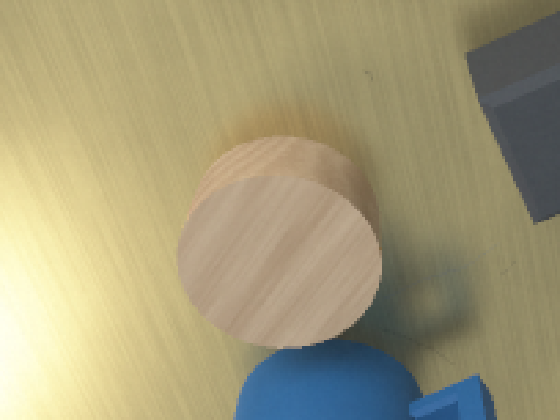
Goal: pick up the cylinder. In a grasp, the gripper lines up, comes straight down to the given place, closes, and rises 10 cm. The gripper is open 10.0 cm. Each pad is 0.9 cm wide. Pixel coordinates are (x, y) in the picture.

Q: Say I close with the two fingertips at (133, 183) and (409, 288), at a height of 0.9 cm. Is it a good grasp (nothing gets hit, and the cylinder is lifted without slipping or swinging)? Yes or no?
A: Yes
